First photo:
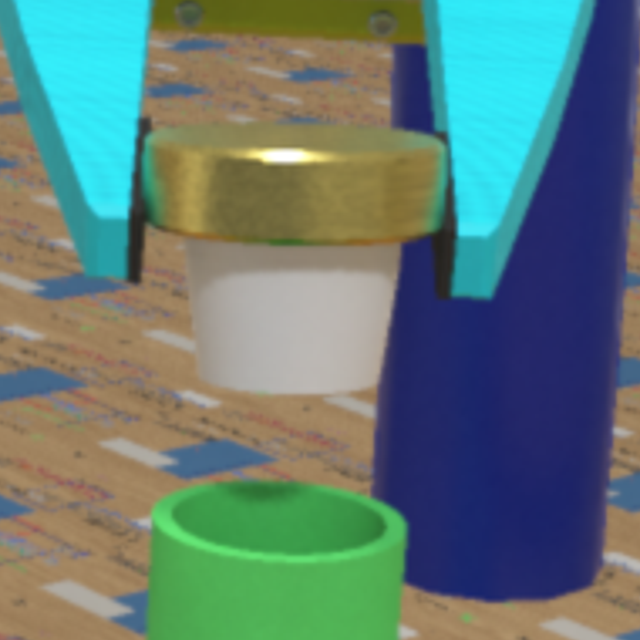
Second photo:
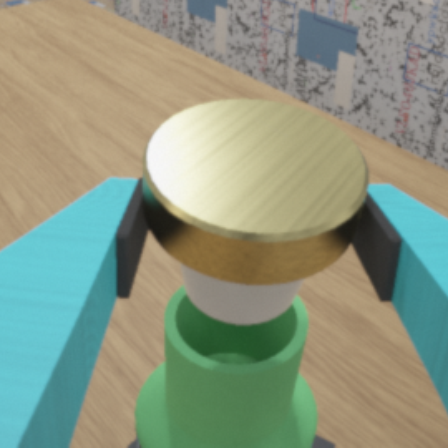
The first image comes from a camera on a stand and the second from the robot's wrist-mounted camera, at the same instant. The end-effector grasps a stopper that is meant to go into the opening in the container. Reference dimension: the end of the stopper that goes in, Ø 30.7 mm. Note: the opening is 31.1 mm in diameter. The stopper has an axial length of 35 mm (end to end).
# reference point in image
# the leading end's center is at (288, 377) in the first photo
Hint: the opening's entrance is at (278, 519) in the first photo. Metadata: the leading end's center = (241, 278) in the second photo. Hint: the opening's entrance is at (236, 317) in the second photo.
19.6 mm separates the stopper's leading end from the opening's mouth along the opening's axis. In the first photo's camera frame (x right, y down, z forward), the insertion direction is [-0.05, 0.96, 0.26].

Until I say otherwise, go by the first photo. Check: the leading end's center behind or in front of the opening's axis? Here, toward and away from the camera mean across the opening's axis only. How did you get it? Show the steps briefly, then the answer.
The first photo: leading end at (288, 377), opening at (278, 519)
The second photo: leading end at (241, 278), opening at (236, 317)
Let g be the gap along the axis, d the offset away from the first photo's camera, and s the offset to the right in the first photo
s ≈ 0.1 mm
In the first photo it looks 20.4 mm out along the axis: 0.95 g + 0.32 d = 20.4
In the second photo it looks 9.0 mm out along the axis: 0.68 g - 0.73 d - 0.04 s = 9.0
Solving: g = 19.5 mm, d = 5.8 mm
So: behind
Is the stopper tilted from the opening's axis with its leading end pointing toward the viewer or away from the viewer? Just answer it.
toward
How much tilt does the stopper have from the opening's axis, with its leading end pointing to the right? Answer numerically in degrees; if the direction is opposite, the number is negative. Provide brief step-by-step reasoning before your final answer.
Leading end at (288, 377)
30 mm back along its center line: (294, 170)
If it were straight, that would be at (300, 174)
The difference has a component of 6.3 px to the left
At about 7.04 px/mm, that's 6.3 / 7.04 = 0.9 mm
Its rear end leans asin(0.9 / 30) = 2° that way, so its leading end points to the right
So: 2
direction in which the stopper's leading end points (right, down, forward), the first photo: [-0.02, 0.99, 0.17]
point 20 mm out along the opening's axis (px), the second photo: (242, 260)
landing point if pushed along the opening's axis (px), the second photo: (235, 334)
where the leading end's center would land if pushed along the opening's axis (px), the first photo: (280, 506)
